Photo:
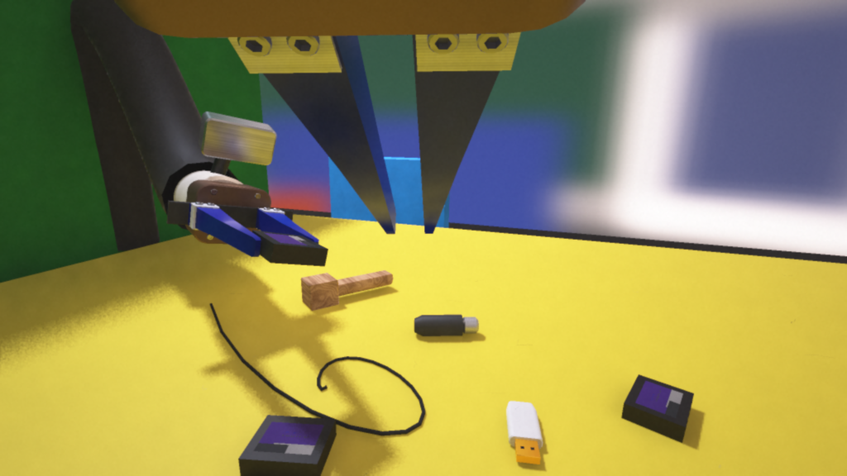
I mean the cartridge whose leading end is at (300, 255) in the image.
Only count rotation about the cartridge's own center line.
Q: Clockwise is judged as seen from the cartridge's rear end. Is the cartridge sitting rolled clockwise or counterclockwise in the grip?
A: counterclockwise
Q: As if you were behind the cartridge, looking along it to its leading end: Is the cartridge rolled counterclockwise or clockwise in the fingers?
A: counterclockwise
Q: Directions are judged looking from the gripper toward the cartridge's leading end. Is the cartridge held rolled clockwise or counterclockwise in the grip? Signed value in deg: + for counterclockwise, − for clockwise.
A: 4.3
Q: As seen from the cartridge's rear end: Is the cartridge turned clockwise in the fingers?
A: no
